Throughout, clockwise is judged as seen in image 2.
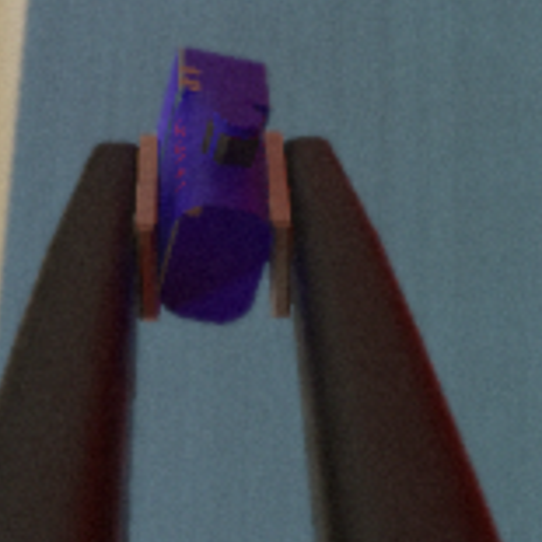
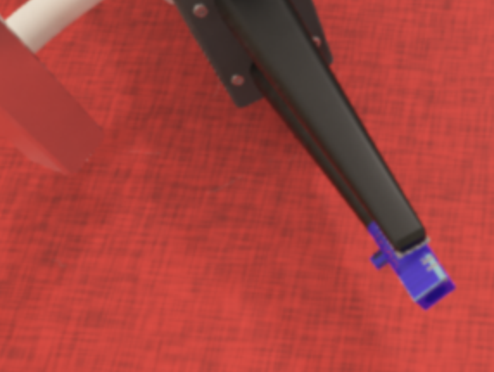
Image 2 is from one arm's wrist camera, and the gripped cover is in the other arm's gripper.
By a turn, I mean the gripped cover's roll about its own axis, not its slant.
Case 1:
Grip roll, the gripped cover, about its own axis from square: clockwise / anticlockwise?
Anticlockwise
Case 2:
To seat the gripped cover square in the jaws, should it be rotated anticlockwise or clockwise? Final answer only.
Clockwise
